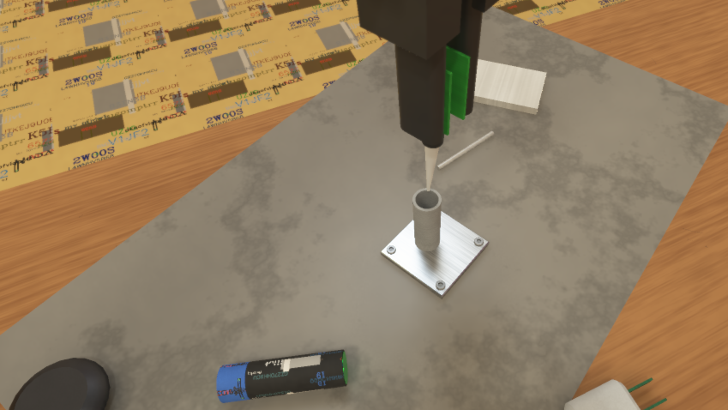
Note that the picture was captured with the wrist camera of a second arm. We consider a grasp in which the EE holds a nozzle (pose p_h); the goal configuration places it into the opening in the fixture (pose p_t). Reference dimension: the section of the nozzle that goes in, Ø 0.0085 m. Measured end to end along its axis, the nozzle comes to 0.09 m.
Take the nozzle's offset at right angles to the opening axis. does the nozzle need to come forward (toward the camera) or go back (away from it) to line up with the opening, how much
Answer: forward, 4 mm

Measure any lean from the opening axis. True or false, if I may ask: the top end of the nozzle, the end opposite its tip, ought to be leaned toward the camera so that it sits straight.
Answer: False

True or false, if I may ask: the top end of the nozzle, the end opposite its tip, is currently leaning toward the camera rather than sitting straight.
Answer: True

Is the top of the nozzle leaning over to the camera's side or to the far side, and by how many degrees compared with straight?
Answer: To the camera's side, 3 degrees.

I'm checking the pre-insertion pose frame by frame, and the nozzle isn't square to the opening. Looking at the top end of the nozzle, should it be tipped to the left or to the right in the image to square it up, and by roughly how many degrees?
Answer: To the left, about 3°

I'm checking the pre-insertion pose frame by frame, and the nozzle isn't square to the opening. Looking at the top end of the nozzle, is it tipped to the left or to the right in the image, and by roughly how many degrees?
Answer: To the right, about 3°

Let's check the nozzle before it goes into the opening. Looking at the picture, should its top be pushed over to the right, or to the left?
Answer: Left
